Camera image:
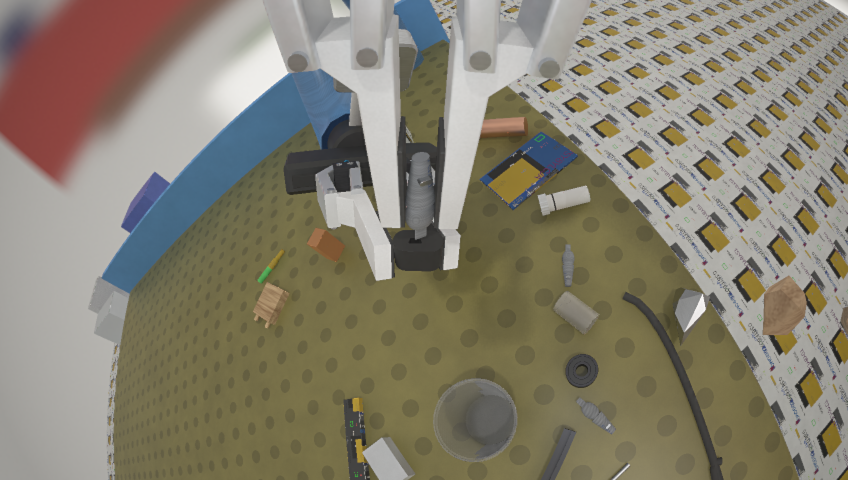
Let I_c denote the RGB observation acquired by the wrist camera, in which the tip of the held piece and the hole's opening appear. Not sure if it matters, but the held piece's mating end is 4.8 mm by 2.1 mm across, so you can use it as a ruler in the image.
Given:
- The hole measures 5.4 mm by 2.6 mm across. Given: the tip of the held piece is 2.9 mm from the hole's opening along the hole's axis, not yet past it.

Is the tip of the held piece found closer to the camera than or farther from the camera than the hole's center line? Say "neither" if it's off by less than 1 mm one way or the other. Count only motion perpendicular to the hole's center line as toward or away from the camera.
neither
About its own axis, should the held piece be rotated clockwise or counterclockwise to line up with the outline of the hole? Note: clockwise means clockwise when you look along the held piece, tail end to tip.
clockwise
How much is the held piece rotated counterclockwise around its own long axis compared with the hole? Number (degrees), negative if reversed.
25
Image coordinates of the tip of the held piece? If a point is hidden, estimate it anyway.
x=419, y=235
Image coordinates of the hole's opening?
x=415, y=240
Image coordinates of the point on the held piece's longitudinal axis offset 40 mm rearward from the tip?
x=420, y=157
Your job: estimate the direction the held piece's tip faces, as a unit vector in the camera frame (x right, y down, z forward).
[-0.01, 0.57, 0.82]
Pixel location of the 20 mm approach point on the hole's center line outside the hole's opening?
x=415, y=208
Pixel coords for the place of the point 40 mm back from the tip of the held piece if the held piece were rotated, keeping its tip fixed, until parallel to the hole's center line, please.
x=421, y=158
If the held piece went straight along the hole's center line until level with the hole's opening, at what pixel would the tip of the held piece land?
x=419, y=240
